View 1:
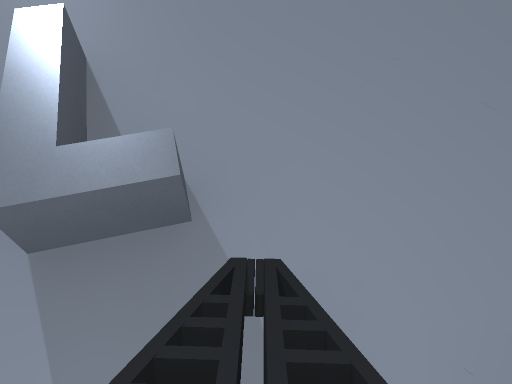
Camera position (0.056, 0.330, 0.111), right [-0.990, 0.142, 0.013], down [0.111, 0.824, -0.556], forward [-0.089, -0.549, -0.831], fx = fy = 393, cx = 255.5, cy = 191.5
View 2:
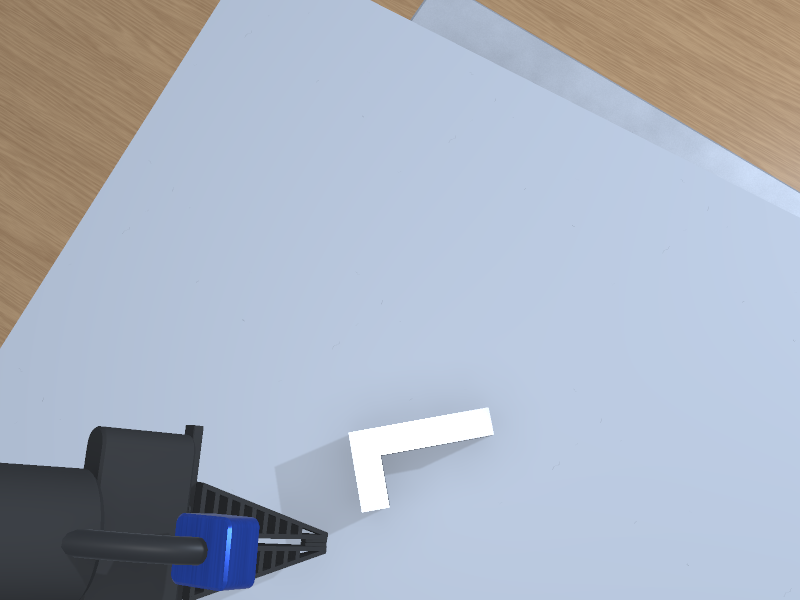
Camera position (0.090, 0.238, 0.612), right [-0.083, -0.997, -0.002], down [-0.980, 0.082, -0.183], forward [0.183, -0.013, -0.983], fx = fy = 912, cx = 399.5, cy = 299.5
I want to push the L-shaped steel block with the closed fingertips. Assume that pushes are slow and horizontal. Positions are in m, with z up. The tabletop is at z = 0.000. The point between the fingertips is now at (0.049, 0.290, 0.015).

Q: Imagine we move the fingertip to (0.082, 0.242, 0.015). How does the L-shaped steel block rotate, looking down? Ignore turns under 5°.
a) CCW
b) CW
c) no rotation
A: a

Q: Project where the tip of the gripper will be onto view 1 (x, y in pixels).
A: (131, 140)
